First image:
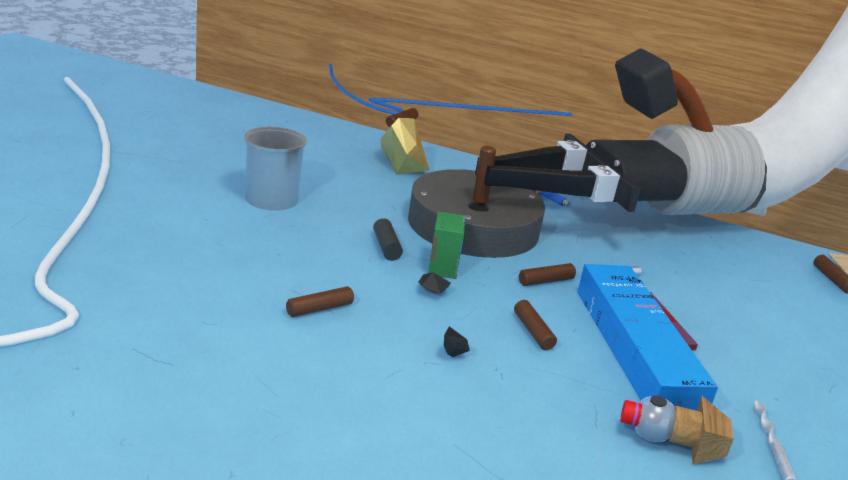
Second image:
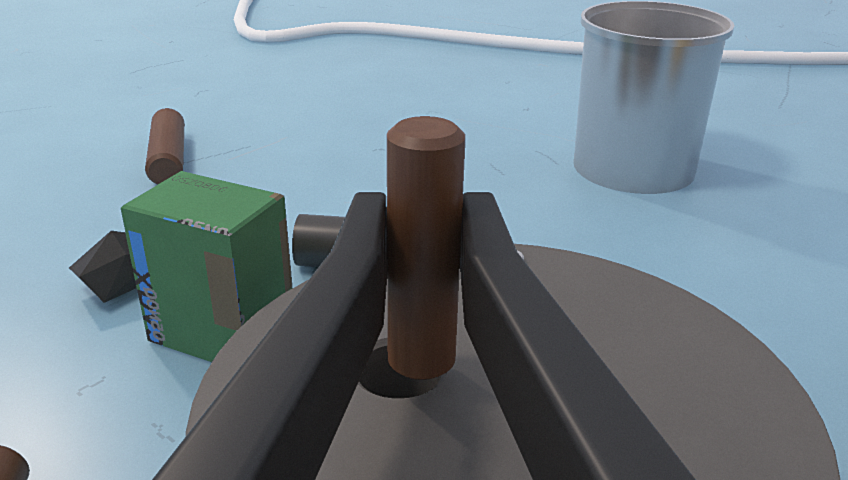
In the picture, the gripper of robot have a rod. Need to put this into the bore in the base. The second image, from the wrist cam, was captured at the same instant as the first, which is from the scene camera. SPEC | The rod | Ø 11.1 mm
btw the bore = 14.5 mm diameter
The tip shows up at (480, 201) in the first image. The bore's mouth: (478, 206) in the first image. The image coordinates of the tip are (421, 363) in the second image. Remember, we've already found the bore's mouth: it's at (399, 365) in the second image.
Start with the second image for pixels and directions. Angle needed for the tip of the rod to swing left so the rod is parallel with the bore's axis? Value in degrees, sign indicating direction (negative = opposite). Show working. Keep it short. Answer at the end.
Tip at (421, 363)
30 mm back along its center line: (424, 199)
If it were straight, that would be at (422, 200)
The difference has a component of 1.9 px right
At about 6.84 px/mm, that's 1.9 / 6.84 = 0.3 mm
Its top leans asin(0.3 / 30) = 1° that way, so its tip points left
Answer: -1
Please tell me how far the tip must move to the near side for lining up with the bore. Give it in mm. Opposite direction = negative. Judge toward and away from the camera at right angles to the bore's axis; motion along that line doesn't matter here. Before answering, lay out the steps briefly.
The second image: tip at (421, 363), bore at (399, 365)
The first image: tip at (480, 201), bore at (478, 206)
Let g be the gap along the axis, d the offset away from the second image's camera, and s the offset to the right in the second image
s ≈ 3.7 mm
In the second image it looks 0.4 mm out along the axis: 0.78 g + 0.63 d - 0.01 s = 0.4
In the first image it looks 4.1 mm out along the axis: 0.91 g - 0.2 d + 0.36 s = 4.1
Solving: g = 2.5 mm, d = -2.4 mm
Answer: -2.4
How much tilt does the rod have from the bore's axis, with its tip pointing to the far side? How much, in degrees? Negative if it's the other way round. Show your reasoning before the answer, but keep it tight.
If it were straight, the rod would be seen about 51° from end-on
It's seen about 52° from end-on
Its top leans 52 - 51 = 1° to the far side, so its tip points to the near side
Answer: -1
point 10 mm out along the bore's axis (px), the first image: (480, 194)
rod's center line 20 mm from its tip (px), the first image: (484, 175)
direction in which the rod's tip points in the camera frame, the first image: [-0.12, 0.89, 0.45]
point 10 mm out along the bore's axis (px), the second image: (398, 317)
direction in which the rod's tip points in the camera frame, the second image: [-0.02, 0.87, 0.49]
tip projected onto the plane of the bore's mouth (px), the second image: (421, 374)
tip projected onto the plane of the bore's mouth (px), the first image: (479, 204)
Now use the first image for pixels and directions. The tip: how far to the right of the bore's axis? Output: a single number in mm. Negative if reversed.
0.3
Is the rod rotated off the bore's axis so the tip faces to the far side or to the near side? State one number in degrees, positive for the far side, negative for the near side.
0
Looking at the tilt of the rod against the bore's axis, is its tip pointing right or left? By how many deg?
1° right
